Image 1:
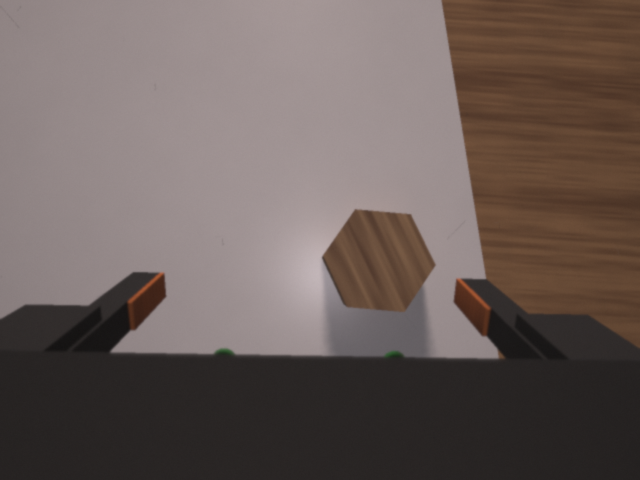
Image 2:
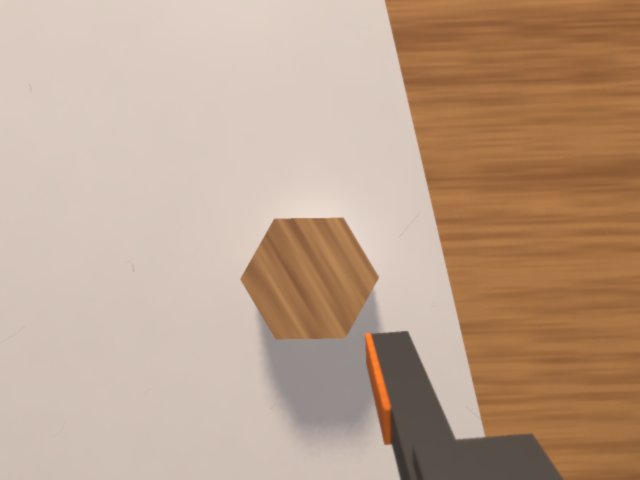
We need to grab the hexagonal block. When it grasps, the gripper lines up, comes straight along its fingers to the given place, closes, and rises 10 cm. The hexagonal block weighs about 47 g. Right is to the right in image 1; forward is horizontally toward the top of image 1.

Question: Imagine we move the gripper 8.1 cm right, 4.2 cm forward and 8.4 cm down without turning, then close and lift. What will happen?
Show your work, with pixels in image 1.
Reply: Open fingertips: [356, 211] and [536, 215]
Their height above the table: 1.9 cm
Way in: a finger hits the hexagonal block at [356, 222].
Answer: A finger hits the hexagonal block on the way in.

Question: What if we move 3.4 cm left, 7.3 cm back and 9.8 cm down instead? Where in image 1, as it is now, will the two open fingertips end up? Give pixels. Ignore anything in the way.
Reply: [164, 404] and [344, 407]

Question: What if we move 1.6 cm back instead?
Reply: [164, 327] and [455, 332]

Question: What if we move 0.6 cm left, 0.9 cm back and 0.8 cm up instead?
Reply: [140, 310] and [446, 315]

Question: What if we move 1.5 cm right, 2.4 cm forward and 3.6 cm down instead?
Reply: [228, 232] and [458, 237]

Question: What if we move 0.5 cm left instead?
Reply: [151, 284] and [440, 290]

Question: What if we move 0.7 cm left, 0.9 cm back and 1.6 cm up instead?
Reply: [125, 313] and [451, 319]

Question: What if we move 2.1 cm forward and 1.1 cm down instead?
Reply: [177, 231] and [443, 236]
